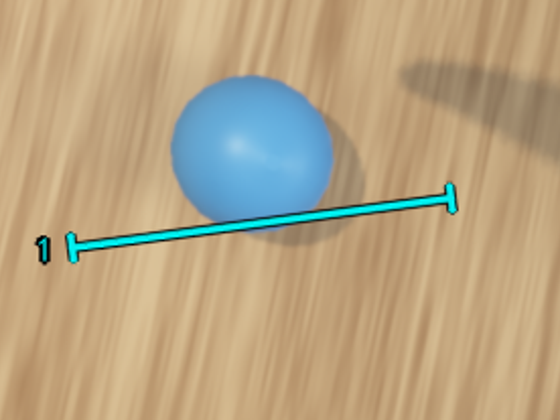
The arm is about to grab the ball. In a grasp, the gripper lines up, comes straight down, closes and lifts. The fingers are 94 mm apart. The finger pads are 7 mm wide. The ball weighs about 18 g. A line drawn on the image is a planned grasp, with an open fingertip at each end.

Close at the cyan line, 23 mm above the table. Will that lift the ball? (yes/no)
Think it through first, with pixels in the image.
Open fingertips: (72, 247) and (451, 198)
Way in: clear.
The fingers overlap it by 11 mm from their tips.
They meet a corner or a slope.
That's too steep for friction to hold.
Answer: no
